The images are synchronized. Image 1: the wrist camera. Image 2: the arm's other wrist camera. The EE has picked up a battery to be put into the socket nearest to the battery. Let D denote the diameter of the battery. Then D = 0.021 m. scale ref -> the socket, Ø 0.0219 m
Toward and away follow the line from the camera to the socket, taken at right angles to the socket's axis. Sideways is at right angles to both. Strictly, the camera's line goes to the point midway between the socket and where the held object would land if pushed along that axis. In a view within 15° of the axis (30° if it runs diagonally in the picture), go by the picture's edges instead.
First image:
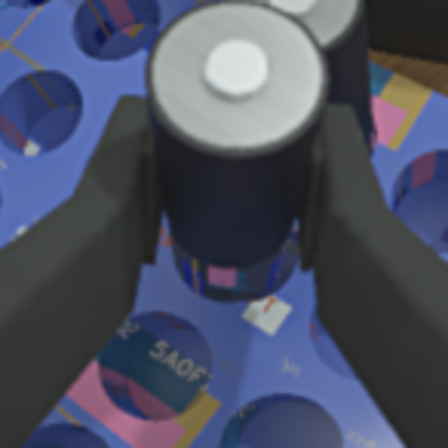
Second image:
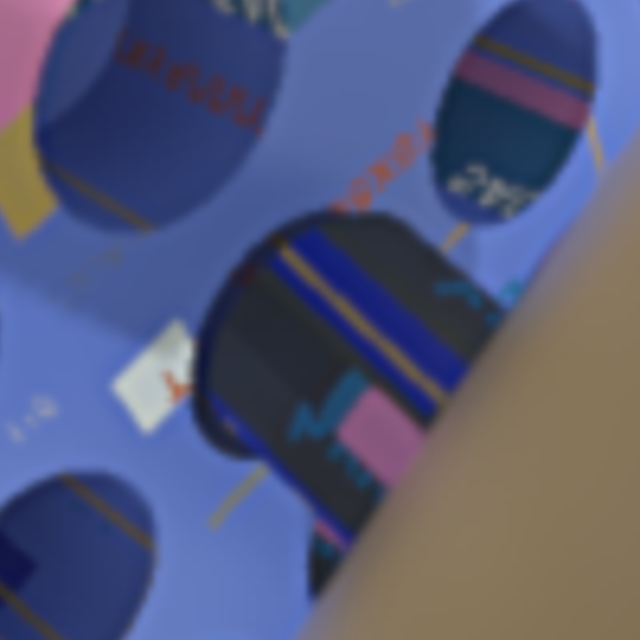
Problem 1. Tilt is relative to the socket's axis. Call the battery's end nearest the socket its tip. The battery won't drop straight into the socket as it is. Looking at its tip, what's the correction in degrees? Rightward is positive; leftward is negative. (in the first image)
+10°
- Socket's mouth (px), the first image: (242, 249)
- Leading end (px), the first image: (228, 251)
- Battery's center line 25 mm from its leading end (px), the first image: (230, 207)
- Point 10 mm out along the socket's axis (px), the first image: (233, 235)
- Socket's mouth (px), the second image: (294, 337)
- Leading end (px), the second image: (315, 321)
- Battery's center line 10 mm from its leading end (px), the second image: (397, 398)
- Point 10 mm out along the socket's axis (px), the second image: (383, 392)
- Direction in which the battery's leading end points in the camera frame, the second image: [-0.71, -0.56, 0.44]
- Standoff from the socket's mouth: 2.0 mm
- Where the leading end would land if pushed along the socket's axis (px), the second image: (298, 310)
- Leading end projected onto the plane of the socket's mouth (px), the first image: (230, 254)
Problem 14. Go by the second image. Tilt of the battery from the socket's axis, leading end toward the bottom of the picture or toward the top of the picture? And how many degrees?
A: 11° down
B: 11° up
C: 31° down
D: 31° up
B
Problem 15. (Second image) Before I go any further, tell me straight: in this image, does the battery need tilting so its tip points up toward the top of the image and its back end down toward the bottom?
No
